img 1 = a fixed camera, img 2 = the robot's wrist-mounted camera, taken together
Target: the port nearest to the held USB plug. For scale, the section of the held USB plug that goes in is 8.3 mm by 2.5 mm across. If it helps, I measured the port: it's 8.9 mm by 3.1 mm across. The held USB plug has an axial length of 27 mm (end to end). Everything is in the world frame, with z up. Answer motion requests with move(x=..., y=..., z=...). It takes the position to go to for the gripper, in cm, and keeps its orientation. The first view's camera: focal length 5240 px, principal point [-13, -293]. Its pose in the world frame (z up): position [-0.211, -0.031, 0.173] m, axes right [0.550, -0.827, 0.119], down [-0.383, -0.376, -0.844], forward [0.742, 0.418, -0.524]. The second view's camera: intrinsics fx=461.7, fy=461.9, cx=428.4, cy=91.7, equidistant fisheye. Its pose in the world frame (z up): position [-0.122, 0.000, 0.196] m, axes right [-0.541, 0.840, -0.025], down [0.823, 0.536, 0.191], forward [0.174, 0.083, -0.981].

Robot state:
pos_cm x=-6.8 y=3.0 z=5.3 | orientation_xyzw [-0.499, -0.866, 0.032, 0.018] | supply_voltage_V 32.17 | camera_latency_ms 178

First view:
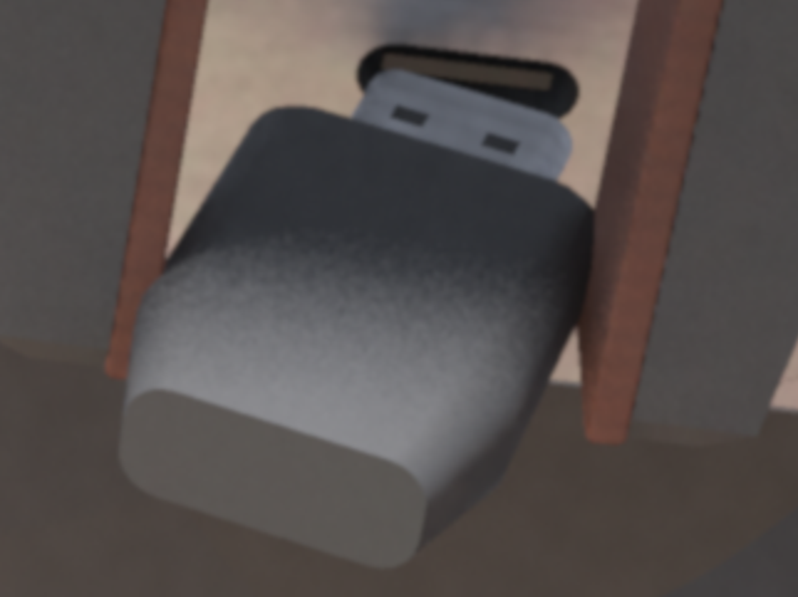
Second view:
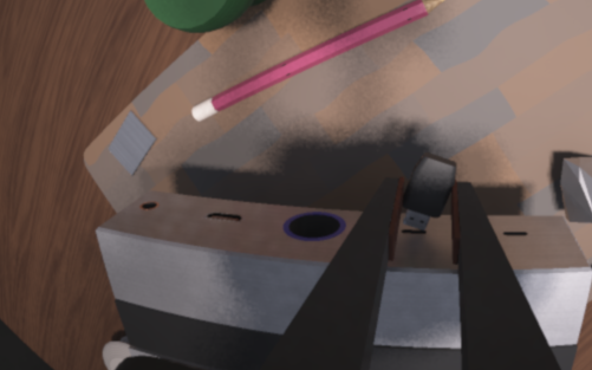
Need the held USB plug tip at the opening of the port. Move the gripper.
move(x=-6.6, y=3.1, z=5.3)
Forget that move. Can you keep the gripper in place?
move(x=-6.8, y=3.0, z=5.3)
